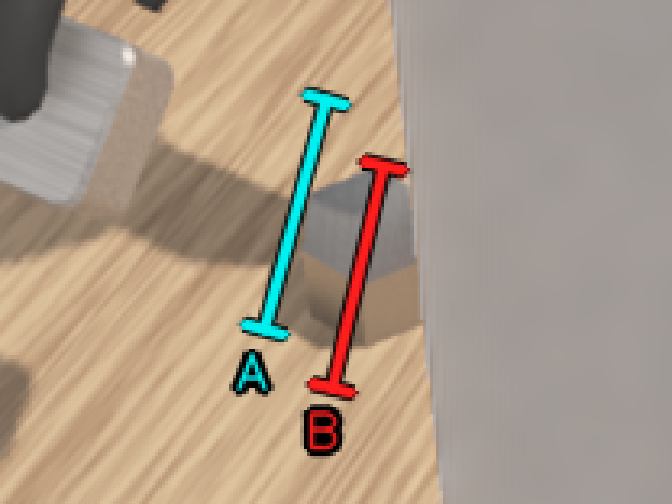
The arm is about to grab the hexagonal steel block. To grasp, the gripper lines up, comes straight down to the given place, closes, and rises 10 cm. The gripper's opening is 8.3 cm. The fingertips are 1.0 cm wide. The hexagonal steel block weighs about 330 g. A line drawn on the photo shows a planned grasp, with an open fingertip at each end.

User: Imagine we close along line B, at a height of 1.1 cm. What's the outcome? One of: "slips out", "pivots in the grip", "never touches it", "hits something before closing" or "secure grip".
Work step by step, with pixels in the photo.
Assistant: Open fingertips: (332, 388) and (383, 166)
Way in: clear.
The fingers overlap it by 2.5 cm from their tips.
Width at the pads: 4.1 cm
Once gripped, the pads press on it about 10° from head-on.
Weight: about 330 g
Center of mass: (370, 258), 0.3 cm horizontally from the middle of where it's gripped
The pads can hold that.
Answer: secure grip
